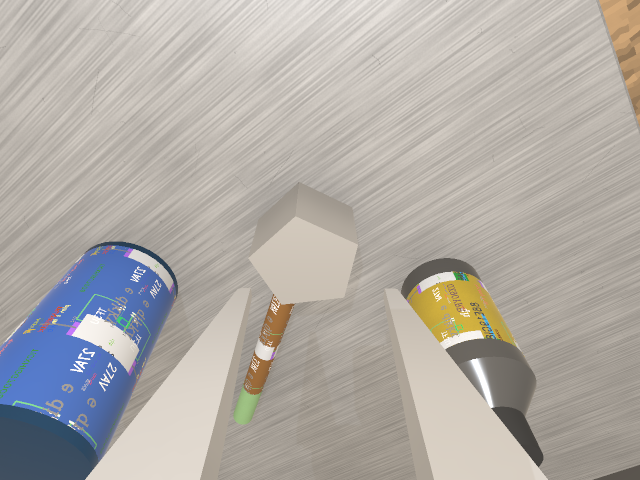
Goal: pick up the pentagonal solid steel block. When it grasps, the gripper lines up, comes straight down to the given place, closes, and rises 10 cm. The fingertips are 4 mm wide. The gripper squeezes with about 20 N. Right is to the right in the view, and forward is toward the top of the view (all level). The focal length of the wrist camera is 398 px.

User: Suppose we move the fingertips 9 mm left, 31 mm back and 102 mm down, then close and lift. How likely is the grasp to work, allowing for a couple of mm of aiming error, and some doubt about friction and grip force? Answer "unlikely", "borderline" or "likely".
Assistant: unlikely

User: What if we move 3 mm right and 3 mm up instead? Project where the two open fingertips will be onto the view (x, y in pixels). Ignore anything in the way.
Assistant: (258, 297) and (393, 297)

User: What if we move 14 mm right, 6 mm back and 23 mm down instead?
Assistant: (297, 265) and (409, 265)
